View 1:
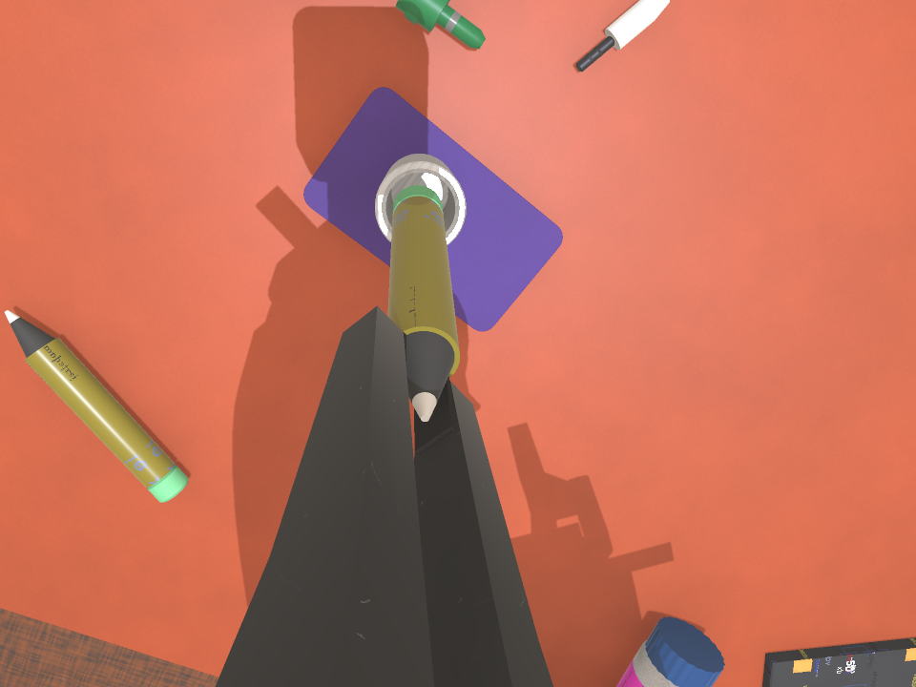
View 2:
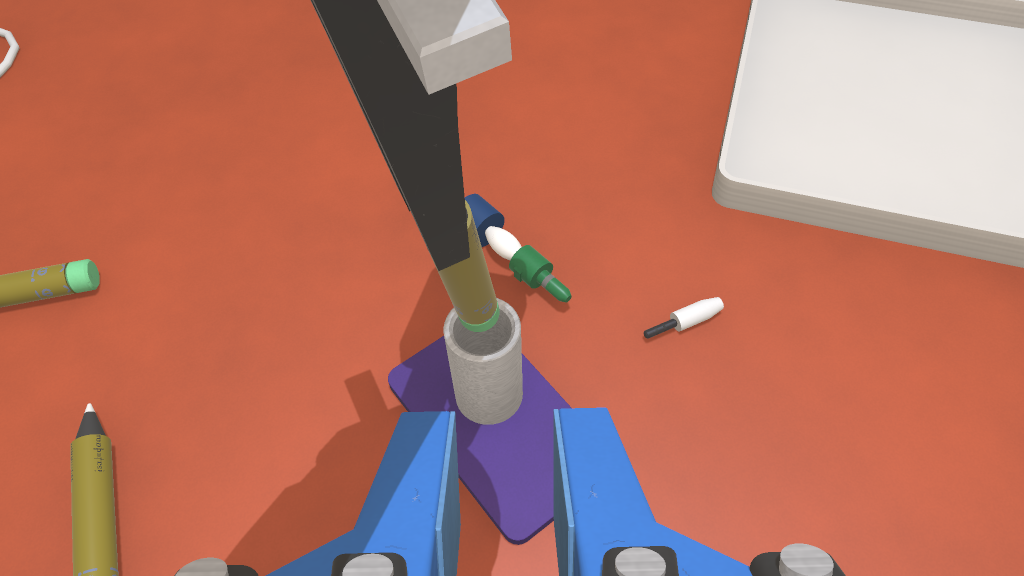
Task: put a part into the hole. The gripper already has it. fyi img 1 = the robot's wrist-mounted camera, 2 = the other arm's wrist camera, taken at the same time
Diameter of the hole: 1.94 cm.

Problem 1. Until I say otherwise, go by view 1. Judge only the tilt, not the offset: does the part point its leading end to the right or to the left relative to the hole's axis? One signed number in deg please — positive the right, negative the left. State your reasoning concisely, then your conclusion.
Leading end at (417, 207)
50 mm back along its center line: (420, 299)
If it were straight, that would be at (418, 239)
The difference has a component of 1.5 px to the right
At about 5.01 px/mm, that's 1.5 / 5.01 = 0.3 mm
Its tail end leans asin(0.3 / 50) = 0° that way
So: 0
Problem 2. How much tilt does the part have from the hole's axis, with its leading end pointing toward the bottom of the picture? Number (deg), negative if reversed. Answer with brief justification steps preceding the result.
Leading end at (417, 207)
50 mm back along its center line: (420, 299)
If it were straight, that would be at (418, 239)
The difference has a component of 61.9 px toward the bottom of the picture
At about 4.92 px/mm, that's 61.9 / 4.92 = 12.6 mm
Its tail end leans asin(12.6 / 50) = 15° that way, so its leading end points toward the top of the picture
So: -15
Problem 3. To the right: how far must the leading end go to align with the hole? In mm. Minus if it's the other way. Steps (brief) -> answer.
Leading end at (417, 207), hole at (420, 208)
Gap along the axis ≈ 6.5 mm
Pushed straight in, it lands at (417, 204)
Its miss has a component of 3.0 px to the left
Scale that way ≈ 3.62 px/mm
Offset = 3.0 / 3.62 = 0.8 mm
So: 0.8
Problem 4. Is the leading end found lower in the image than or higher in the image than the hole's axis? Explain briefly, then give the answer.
Leading end at (417, 207), hole at (420, 208)
Gap along the axis ≈ 6.5 mm
Pushed straight in, it lands at (417, 204)
Its miss has a component of 3.9 px toward the top of the picture
Scale that way ≈ 3.66 px/mm
Offset = 3.9 / 3.66 = 1.1 mm
So: higher
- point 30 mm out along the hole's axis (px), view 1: (421, 224)
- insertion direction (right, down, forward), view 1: [-0.06, -0.32, 0.95]
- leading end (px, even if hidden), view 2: (479, 313)
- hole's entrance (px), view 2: (482, 327)
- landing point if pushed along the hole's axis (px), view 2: (480, 324)
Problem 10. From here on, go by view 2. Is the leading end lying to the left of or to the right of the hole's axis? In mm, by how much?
0.4 mm left
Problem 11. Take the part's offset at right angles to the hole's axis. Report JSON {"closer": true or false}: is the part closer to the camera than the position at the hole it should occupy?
{"closer": false}
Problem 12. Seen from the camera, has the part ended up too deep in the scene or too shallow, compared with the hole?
Too deep
